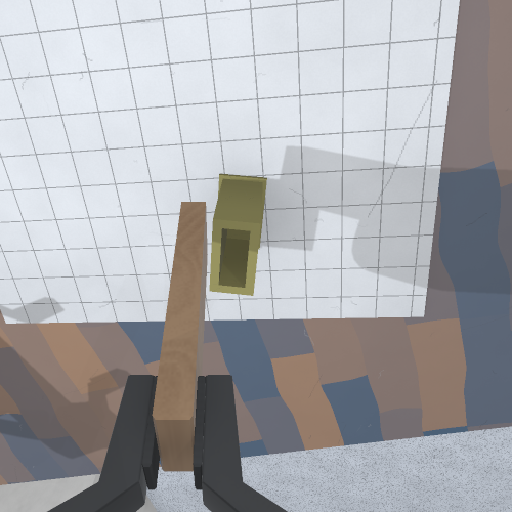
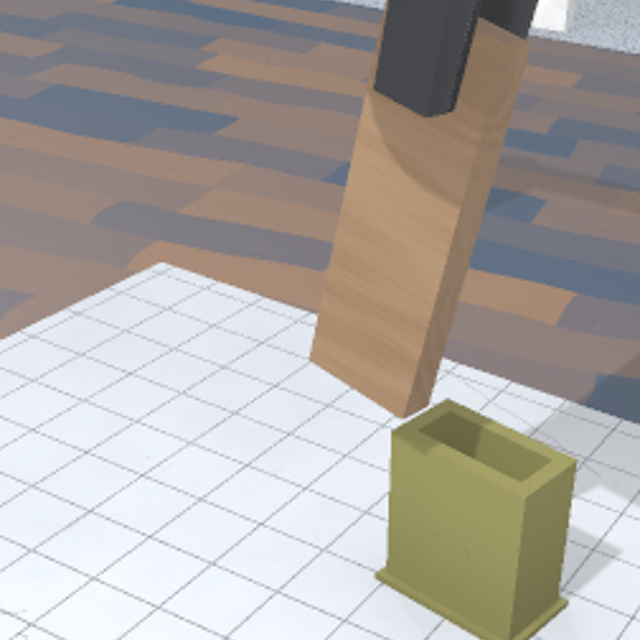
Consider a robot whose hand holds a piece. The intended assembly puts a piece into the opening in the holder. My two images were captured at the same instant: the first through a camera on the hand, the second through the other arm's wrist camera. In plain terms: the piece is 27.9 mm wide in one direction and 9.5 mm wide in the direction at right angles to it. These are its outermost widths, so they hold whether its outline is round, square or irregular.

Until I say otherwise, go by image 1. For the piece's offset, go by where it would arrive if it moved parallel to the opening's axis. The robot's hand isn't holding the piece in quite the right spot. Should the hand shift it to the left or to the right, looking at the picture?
It should shift it to the right.

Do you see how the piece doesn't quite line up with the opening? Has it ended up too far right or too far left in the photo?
It's ended up too far left.

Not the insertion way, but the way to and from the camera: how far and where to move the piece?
20.1 mm farther from the camera

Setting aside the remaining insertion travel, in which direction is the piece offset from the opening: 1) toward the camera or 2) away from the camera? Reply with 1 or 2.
1

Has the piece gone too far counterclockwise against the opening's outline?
Yes

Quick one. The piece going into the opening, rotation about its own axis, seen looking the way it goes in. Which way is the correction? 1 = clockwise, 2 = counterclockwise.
1

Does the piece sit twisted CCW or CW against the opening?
It sits twisted 3° CCW.

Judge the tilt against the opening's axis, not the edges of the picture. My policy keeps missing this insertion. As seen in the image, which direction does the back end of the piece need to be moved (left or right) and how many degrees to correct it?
Left, 7 degrees

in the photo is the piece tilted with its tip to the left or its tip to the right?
left

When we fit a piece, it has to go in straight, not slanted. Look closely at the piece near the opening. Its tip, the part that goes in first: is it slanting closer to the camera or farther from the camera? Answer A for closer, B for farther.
A

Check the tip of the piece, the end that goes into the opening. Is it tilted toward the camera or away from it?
Toward the camera

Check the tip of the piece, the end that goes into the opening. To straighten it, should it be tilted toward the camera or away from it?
Away from it
